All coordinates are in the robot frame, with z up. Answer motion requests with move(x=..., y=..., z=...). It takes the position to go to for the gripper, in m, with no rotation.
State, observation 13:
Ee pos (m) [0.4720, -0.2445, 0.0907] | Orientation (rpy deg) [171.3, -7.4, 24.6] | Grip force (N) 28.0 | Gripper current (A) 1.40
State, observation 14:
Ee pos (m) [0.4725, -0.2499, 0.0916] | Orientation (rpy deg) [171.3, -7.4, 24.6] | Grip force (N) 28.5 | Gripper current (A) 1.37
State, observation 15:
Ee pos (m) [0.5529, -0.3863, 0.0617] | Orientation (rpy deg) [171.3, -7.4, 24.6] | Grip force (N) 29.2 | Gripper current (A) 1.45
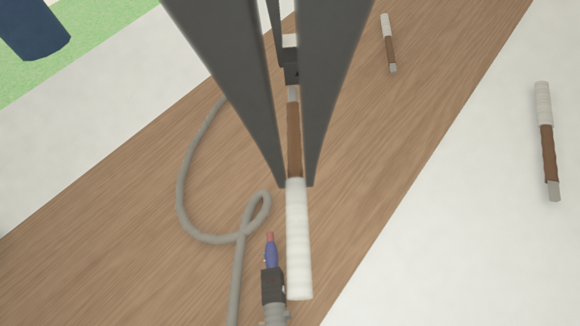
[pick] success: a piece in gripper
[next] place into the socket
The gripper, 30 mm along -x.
move(x=0.5229, y=-0.3863, z=0.0617)

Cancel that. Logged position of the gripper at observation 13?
[0.4720, -0.2445, 0.0907]

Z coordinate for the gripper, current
0.0617 m

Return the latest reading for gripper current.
1.45 A
